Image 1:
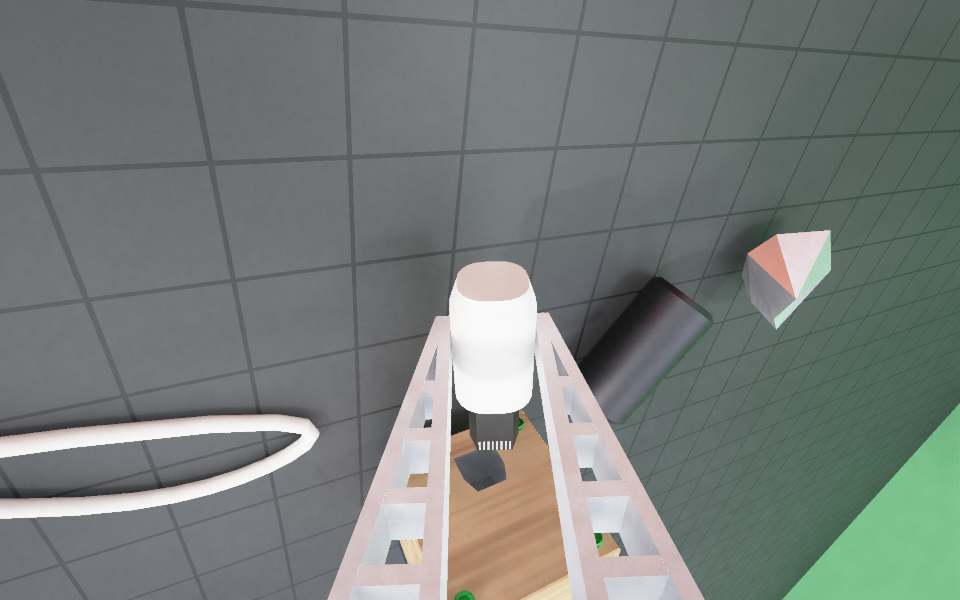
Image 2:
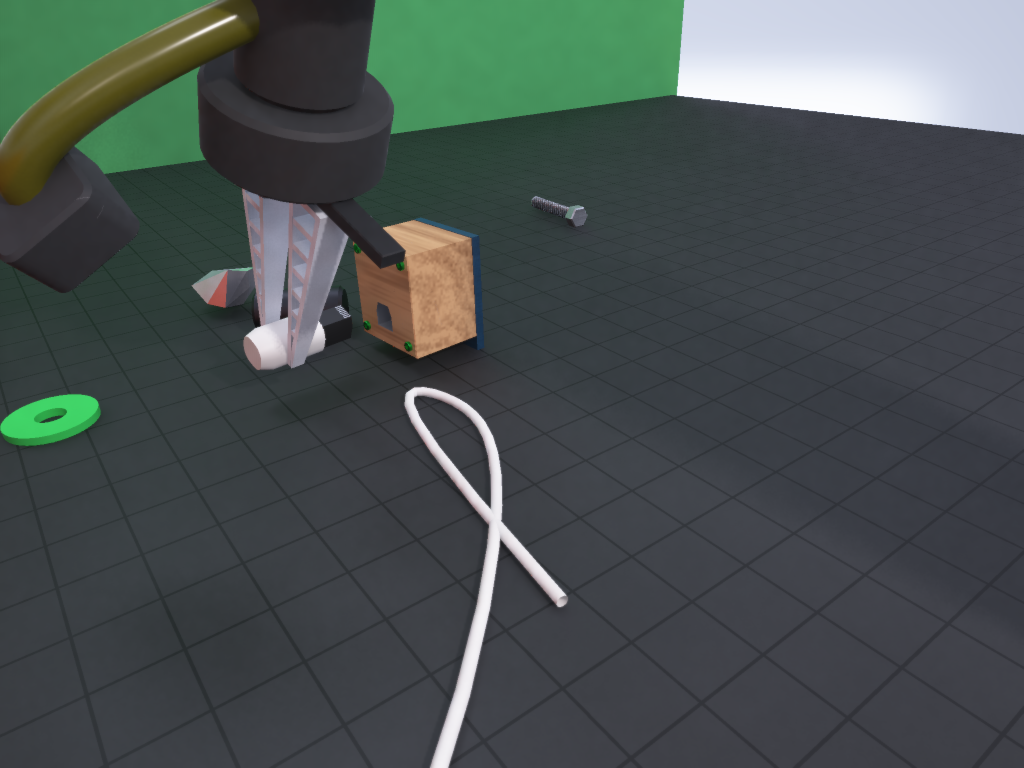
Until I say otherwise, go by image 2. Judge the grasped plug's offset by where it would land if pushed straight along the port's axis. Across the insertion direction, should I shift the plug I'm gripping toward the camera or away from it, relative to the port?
I should shift it away from the camera.
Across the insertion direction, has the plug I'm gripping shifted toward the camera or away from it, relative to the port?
It has shifted toward the camera.
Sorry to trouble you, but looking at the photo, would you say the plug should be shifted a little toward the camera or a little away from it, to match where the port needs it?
away
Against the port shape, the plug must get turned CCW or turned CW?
CCW
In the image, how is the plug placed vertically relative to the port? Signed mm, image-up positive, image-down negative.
+4 mm
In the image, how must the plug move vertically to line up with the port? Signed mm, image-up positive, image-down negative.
-4 mm
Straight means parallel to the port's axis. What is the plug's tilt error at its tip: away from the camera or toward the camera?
The tip is off by 2° away from the camera.
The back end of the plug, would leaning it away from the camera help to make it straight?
Yes
